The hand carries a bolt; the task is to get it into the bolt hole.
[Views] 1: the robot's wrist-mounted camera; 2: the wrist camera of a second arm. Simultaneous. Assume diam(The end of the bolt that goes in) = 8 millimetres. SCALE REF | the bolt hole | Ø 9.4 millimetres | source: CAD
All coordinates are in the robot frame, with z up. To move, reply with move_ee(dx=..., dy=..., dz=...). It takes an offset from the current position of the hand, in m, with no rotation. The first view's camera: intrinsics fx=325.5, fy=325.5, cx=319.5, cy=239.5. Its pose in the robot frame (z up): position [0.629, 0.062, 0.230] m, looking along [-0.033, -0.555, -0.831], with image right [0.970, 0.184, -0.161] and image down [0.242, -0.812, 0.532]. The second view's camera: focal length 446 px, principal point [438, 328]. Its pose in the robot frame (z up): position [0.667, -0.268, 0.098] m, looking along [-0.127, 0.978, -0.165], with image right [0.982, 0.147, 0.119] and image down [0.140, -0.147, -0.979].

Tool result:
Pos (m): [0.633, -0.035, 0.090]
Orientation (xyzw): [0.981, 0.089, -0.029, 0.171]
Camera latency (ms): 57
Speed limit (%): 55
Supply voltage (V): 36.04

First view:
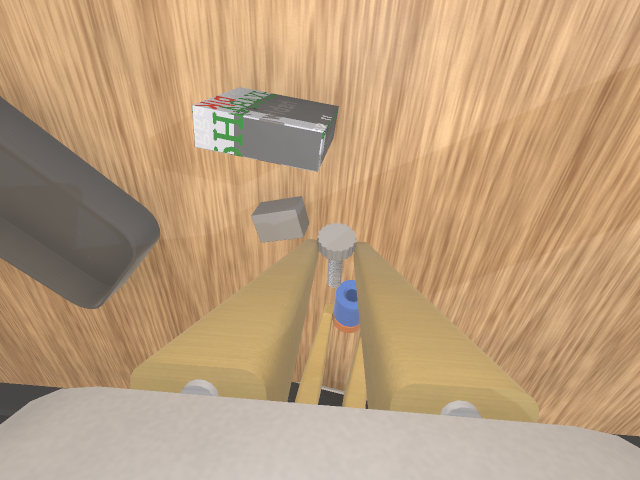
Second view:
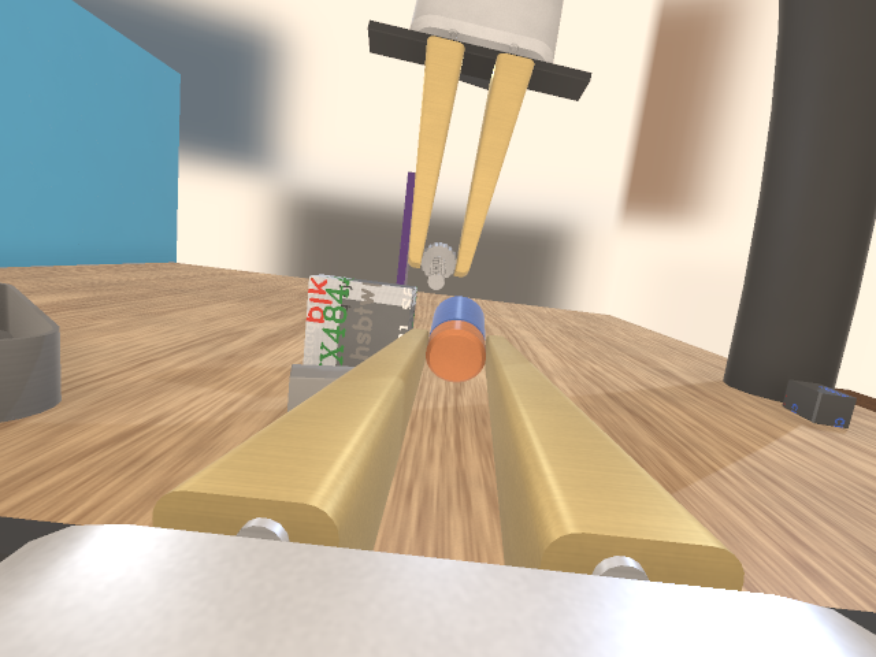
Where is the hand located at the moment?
[0.633, -0.035, 0.090]
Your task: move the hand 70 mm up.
move_ee(dx=0.000, dy=0.000, dz=0.070)
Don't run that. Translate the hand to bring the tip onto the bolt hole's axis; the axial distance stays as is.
move_ee(dx=0.012, dy=0.003, dz=-0.008)
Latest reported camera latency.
57 ms
